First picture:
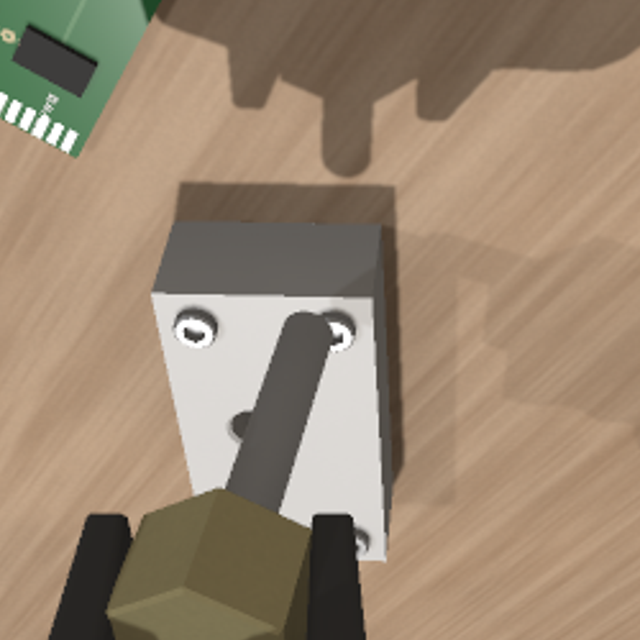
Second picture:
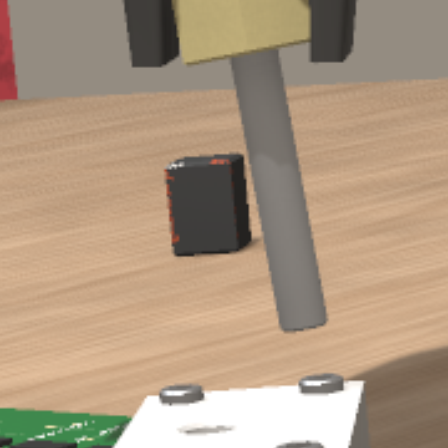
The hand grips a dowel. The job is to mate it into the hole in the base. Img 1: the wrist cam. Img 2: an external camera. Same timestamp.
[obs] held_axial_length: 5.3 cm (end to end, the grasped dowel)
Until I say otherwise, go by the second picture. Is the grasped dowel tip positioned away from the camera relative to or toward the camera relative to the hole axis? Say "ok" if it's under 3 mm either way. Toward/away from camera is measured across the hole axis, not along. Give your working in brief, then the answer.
The second picture: leading end at (304, 327), hole at (209, 427)
The first picture: leading end at (309, 329), hole at (254, 430)
Let g be the gap along the axis, d the offset away from the second picture's camera, and s the offset to the right in the second picture
s ≈ 13.9 mm
In the second picture it looks 12.5 mm out along the axis: 0.98 g + 0.19 d = 12.5
In the first picture it looks -14.3 mm out along the axis: 0.73 g - 0.65 d - 0.23 s = -14.3
Solving: g = 7.8 mm, d = 25.8 mm
Answer: Away
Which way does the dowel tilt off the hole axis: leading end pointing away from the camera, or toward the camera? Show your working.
If it were straight, the dowel would be seen about 81° from end-on
It's seen about 83° from end-on
Its rear end leans 83 - 81 = 2° away from the camera, so its leading end points toward the camera
Answer: Toward
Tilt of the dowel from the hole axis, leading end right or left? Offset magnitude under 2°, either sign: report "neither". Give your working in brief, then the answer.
Leading end at (304, 327)
30 mm back along its center line: (265, 115)
If it were straight, that would be at (284, 112)
The difference has a component of 19.7 px left
At about 7.35 px/mm, that's 19.7 / 7.35 = 2.7 mm
Its rear end leans asin(2.7 / 30) = 5° that way, so its leading end points right
Answer: Right
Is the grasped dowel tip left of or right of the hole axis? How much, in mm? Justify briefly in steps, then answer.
Leading end at (304, 327), hole at (209, 427)
Gap along the axis ≈ 7.8 mm
Pushed straight in, it lands at (309, 382)
Its miss has a component of 104.1 px right
Scale that way ≈ 7.49 px/mm
Offset = 104.1 / 7.49 = 13.9 mm
Answer: Right, 13.9 mm
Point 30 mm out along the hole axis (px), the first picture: (222, 589)
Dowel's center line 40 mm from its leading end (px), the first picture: (231, 560)
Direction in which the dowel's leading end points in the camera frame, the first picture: [0.17, -0.70, 0.70]
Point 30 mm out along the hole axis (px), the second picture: (186, 198)
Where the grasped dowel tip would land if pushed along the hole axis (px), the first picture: (315, 291)
